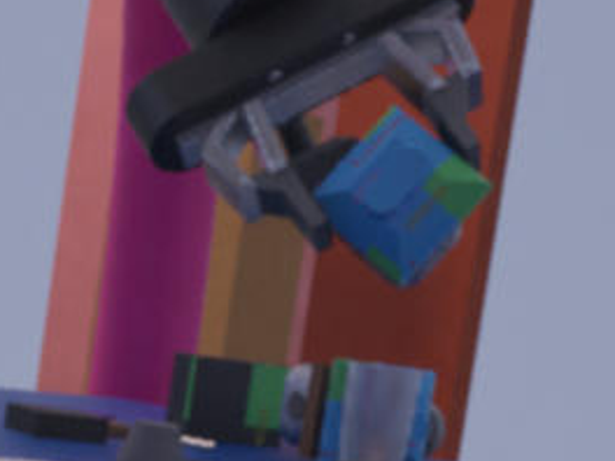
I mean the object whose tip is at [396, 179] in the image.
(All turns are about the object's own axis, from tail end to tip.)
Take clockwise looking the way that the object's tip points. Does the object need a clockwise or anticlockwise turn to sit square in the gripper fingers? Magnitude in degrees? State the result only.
Anticlockwise, 19.4°
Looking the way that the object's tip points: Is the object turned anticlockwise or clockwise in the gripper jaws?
Clockwise
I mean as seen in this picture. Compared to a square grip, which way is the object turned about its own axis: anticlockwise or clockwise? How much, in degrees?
Anticlockwise, 19.4°
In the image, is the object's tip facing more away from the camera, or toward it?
Toward
